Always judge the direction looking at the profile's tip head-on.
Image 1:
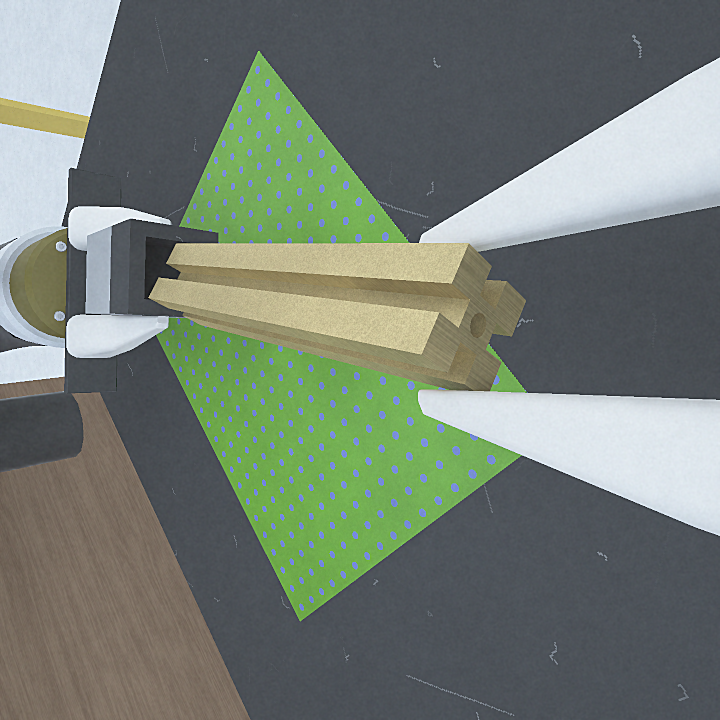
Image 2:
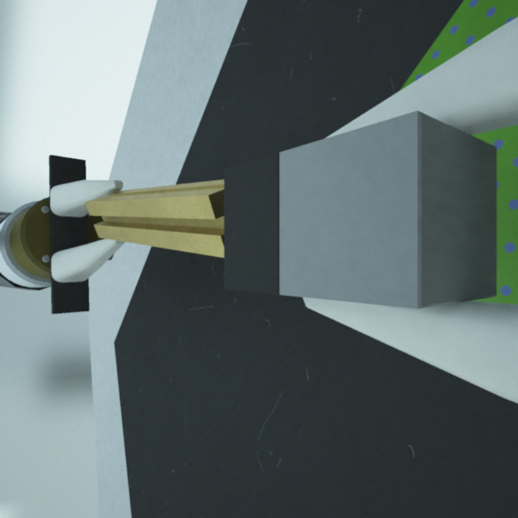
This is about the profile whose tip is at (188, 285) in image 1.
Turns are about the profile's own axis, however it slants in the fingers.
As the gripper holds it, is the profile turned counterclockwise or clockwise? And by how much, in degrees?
23° counterclockwise
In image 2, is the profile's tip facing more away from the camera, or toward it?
toward
